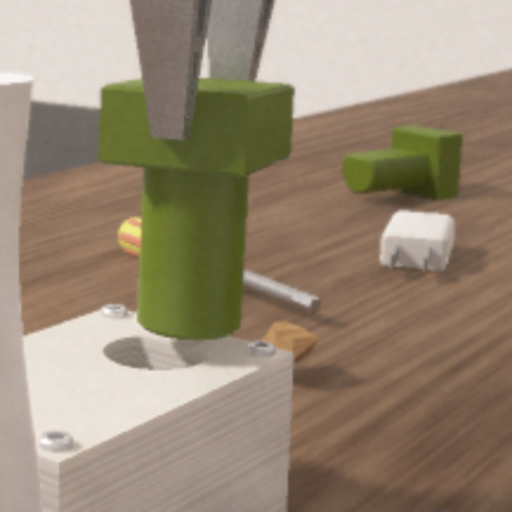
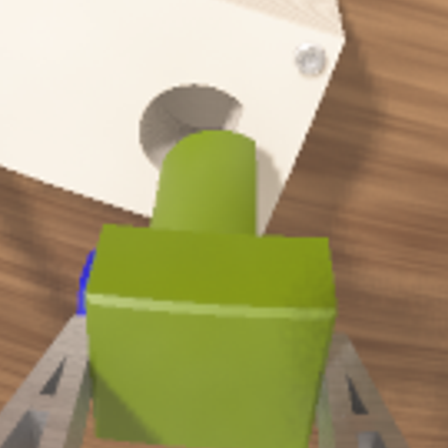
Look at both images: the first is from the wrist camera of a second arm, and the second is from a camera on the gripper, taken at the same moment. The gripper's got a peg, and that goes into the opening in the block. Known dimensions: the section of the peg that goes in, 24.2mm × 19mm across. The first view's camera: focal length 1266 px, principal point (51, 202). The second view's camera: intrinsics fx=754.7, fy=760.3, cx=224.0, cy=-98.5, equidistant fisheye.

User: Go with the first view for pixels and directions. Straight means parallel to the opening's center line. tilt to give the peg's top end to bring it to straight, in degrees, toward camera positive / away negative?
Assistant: +2°
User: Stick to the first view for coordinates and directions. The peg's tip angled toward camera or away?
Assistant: toward
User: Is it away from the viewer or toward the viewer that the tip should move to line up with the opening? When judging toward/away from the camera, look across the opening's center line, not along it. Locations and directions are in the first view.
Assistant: toward
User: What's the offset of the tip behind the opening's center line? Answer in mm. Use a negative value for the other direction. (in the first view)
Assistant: 2.8
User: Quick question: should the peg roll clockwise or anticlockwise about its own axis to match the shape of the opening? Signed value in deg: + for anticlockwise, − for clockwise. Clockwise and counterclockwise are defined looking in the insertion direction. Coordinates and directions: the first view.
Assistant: -14
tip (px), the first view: (188, 326)
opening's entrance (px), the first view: (155, 352)
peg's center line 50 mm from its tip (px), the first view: (198, 114)
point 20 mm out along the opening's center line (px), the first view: (157, 269)
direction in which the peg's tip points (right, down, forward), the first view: [-0.03, 0.98, 0.18]
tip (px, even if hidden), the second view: (219, 176)
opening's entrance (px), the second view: (197, 136)
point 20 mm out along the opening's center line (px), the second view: (186, 190)
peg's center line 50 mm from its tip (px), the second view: (207, 354)
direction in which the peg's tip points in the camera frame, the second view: [0.03, -0.24, 0.97]
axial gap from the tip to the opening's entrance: 5.5 mm
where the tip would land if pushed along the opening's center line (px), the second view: (220, 162)
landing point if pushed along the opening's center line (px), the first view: (187, 349)
